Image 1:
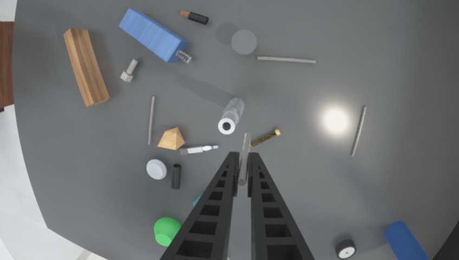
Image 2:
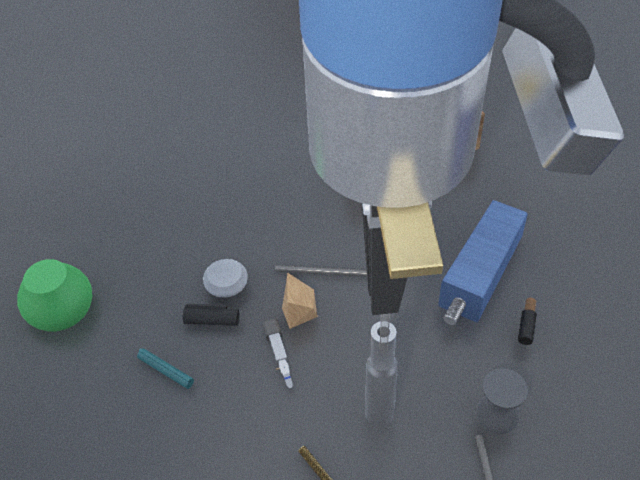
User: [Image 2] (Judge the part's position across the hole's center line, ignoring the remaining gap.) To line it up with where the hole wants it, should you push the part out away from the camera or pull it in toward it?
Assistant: Push out
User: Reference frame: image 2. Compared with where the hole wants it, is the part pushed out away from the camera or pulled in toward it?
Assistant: Pulled in
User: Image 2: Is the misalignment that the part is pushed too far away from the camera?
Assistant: No
